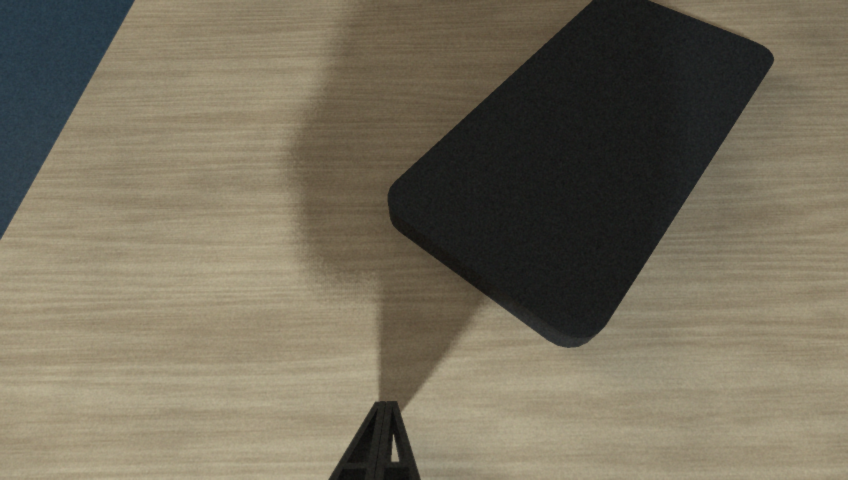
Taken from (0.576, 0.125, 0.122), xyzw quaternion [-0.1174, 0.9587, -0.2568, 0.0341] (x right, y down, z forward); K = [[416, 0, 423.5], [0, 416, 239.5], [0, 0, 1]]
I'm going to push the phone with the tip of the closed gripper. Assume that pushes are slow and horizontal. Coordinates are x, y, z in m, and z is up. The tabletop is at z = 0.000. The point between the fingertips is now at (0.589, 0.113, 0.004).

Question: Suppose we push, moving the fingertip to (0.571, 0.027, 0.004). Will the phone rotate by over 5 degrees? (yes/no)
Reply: yes

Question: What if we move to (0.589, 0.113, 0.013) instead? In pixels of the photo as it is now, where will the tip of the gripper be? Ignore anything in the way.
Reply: (383, 408)

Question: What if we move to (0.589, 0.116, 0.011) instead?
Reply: (380, 424)
